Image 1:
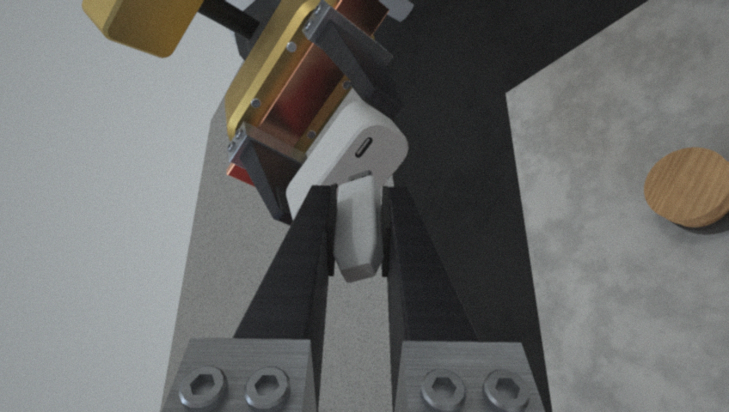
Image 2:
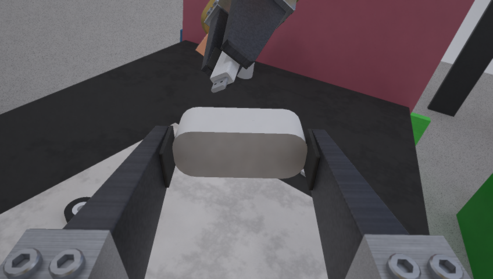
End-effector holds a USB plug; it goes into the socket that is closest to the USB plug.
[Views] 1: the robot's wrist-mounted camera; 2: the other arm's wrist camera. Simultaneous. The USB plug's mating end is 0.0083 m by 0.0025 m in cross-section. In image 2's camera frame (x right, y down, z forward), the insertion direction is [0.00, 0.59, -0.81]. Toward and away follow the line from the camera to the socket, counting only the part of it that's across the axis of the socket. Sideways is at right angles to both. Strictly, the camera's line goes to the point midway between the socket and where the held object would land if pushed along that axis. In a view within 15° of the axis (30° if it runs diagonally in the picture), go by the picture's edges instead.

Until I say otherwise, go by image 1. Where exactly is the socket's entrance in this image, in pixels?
(363, 147)

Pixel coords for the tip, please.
(359, 175)

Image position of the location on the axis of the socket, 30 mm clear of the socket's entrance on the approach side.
(393, 194)

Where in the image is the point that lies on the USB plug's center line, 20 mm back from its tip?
(359, 215)

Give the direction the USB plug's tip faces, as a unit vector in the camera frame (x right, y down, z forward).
[0.00, -0.59, 0.80]

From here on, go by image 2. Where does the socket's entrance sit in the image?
(206, 117)

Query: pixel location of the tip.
(218, 89)

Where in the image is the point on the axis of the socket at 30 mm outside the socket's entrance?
(212, 87)

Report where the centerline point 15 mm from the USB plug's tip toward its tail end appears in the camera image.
(225, 70)

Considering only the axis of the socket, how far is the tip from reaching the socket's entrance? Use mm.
17.5 mm

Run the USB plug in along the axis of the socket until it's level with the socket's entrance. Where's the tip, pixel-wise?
(215, 107)

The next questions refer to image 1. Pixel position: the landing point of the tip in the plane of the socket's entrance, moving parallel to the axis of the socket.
(345, 149)

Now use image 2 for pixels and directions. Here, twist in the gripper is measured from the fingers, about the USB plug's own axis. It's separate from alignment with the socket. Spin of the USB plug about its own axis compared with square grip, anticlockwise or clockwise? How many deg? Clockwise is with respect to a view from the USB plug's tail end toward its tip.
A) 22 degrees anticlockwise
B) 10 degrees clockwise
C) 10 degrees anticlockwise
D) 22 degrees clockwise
A

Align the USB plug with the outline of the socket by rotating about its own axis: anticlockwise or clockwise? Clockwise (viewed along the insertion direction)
anticlockwise

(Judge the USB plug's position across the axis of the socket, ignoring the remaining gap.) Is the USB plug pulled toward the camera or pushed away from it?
pulled

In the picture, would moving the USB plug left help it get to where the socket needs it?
Yes

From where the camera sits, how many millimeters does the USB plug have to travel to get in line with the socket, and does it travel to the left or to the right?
2.9 mm, to the left

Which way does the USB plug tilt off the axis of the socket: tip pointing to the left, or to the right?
left

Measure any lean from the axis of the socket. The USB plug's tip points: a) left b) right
a

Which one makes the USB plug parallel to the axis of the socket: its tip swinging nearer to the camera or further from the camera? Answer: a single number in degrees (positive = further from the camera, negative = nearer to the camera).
-15

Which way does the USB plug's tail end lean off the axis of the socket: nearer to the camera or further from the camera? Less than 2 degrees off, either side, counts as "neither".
nearer

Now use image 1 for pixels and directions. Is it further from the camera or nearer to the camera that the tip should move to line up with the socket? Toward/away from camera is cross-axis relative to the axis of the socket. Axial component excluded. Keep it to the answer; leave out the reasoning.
further

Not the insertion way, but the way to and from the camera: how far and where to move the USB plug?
2.9 mm farther from the camera
